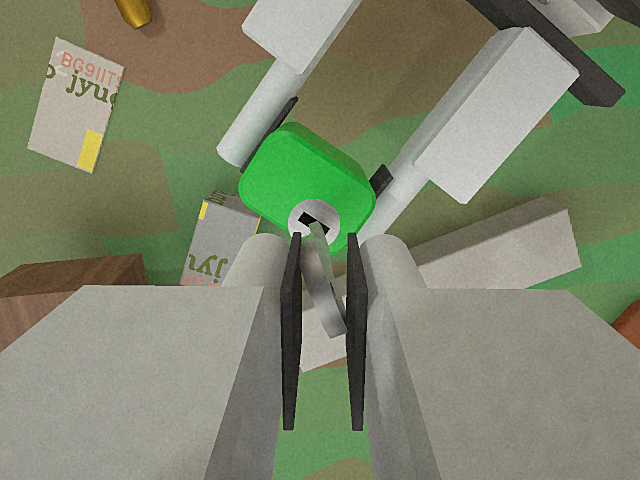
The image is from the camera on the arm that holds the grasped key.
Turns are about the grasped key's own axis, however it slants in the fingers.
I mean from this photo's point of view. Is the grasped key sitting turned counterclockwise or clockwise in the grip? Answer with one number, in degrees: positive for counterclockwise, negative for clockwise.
21
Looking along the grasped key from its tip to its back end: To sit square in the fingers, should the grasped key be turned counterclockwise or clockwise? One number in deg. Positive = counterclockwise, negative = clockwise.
21
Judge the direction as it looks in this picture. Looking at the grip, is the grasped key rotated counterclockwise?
Yes
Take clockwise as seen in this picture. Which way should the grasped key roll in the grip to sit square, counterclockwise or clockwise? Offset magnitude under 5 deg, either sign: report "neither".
Clockwise
